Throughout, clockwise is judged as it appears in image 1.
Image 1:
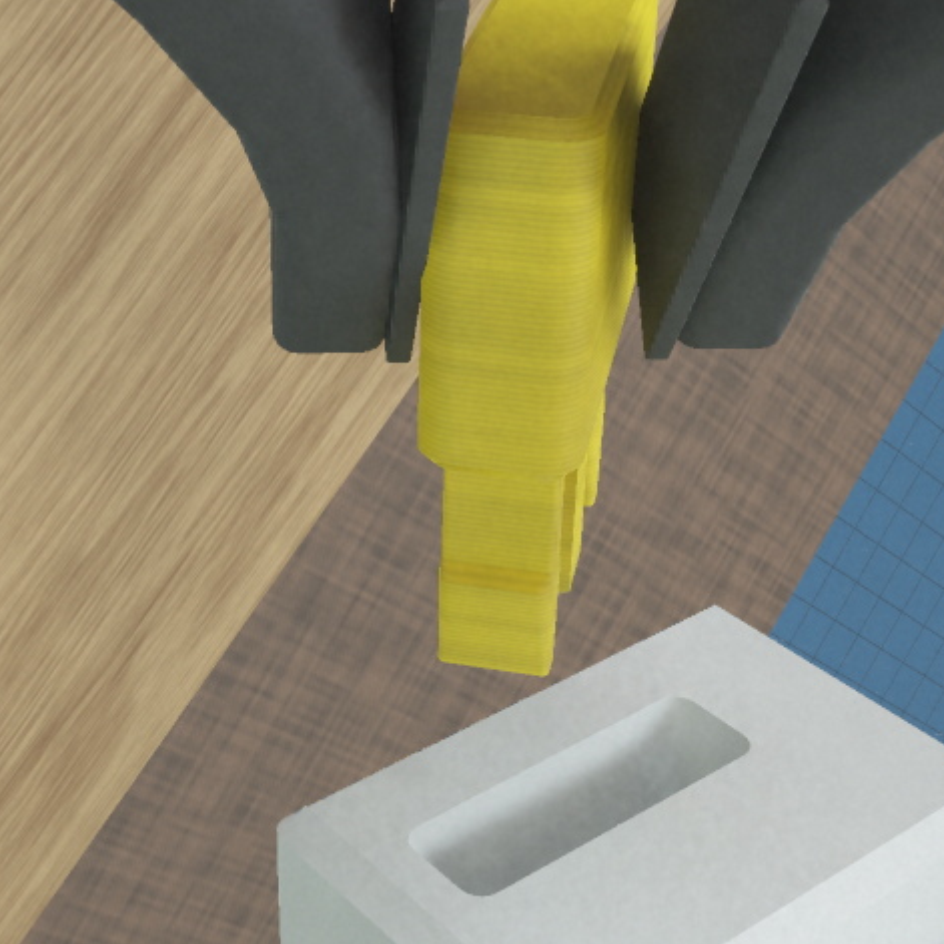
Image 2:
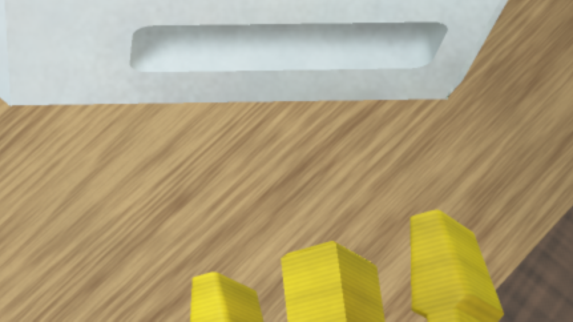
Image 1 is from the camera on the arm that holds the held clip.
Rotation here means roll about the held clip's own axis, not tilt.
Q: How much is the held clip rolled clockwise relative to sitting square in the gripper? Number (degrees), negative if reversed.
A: 16.7
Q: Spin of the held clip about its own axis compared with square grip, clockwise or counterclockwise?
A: Clockwise
